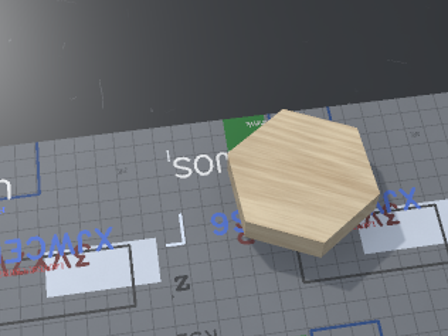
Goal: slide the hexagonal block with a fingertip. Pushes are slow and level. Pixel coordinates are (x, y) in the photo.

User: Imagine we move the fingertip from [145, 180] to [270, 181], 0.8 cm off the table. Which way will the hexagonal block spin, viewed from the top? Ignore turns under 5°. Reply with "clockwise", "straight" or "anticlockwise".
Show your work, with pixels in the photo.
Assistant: In the photo, it goes mostly right.
The center of mass is at [301, 181].
The push's line passes through the center of mass.
Pushing right, through the center of mass, slides it with almost no turn.
Answer: straight
